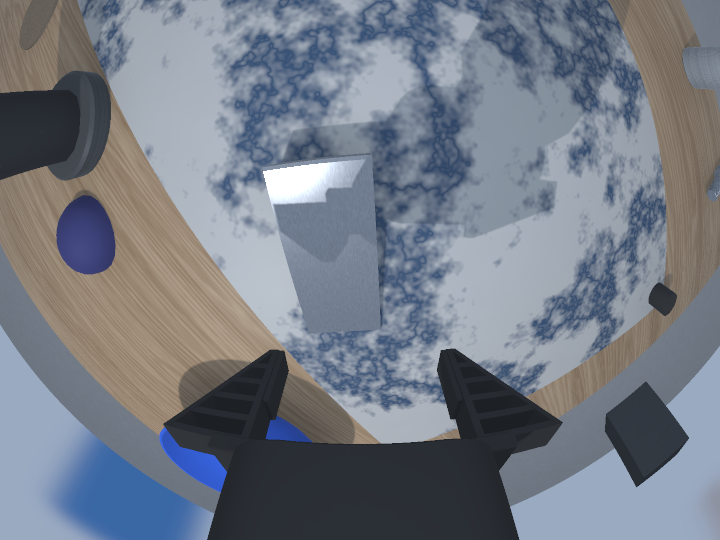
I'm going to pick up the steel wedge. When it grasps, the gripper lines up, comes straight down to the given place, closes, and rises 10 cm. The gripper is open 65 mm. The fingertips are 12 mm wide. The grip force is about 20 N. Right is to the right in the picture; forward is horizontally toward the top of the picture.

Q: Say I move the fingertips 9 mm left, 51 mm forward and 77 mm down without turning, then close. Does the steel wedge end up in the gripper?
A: No.

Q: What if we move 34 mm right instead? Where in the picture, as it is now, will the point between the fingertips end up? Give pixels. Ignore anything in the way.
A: [442, 360]

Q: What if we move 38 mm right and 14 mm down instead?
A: [442, 340]

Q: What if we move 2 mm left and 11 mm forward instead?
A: [359, 343]

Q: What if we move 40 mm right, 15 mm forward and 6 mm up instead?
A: [465, 342]
